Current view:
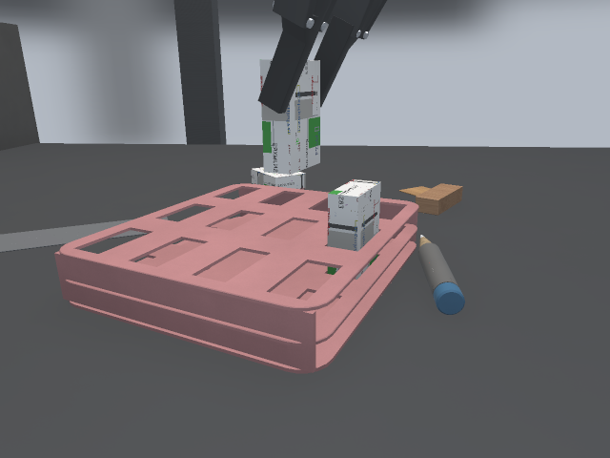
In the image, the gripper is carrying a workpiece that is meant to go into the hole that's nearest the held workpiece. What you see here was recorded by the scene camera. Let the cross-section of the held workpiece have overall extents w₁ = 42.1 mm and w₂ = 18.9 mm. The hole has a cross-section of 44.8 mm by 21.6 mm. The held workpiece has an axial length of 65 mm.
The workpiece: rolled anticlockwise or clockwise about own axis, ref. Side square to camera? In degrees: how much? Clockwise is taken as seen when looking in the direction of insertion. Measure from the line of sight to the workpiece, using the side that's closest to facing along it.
28° clockwise
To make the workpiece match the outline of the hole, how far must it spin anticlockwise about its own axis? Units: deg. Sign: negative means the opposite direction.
0
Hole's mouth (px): [291, 227]
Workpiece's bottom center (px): [293, 167]
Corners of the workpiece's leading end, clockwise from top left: [263, 172], [295, 161], [320, 163], [290, 174]
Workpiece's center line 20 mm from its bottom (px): [292, 136]
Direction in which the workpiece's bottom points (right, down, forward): [0.01, 0.95, 0.32]
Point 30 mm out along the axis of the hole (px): [290, 184]
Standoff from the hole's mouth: 42 mm
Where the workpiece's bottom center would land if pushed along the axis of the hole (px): [294, 228]
